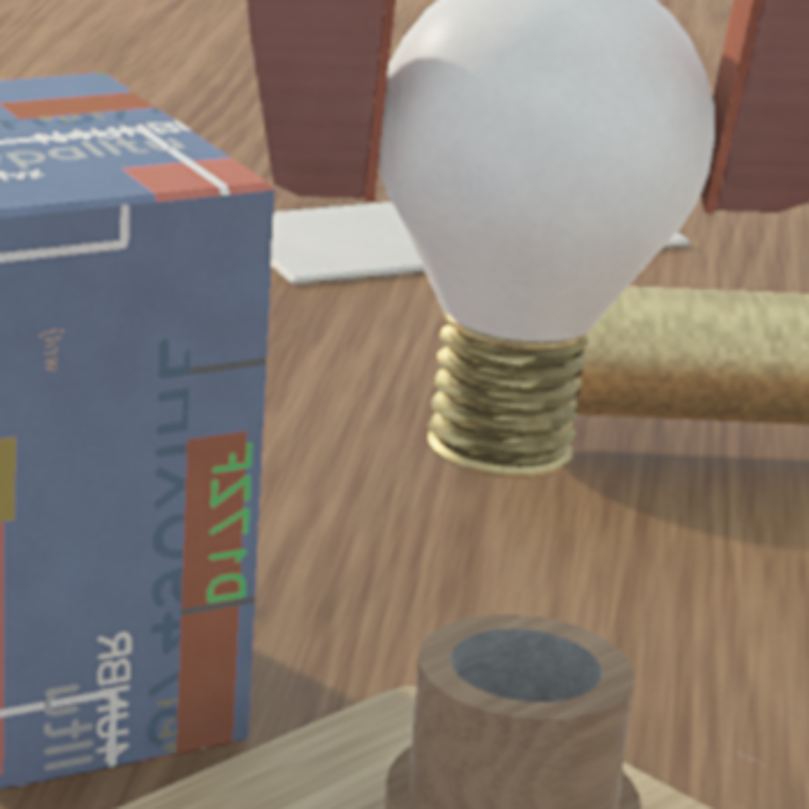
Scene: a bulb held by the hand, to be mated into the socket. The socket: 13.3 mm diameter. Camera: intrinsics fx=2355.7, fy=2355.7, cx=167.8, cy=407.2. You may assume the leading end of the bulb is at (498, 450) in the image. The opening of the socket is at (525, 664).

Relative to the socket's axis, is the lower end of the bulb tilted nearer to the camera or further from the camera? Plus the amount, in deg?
1° nearer
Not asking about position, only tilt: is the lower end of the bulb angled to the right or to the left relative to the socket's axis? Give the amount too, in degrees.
3° left
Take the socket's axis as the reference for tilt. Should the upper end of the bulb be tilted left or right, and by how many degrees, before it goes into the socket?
Left, 3 degrees
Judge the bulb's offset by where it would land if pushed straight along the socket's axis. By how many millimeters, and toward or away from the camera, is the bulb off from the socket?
6.7 mm toward the camera.
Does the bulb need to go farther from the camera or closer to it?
Farther from the camera, by 6.7 mm.
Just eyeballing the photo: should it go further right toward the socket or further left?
It should go further right.
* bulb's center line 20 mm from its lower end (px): (530, 218)
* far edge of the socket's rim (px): (528, 629)
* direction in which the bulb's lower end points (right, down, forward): [-0.07, 0.92, 0.38]
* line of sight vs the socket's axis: 62°
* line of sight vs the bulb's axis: 67°
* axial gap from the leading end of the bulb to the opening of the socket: 23.0 mm
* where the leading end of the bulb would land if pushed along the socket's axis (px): (475, 696)
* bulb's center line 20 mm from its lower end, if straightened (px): (519, 218)
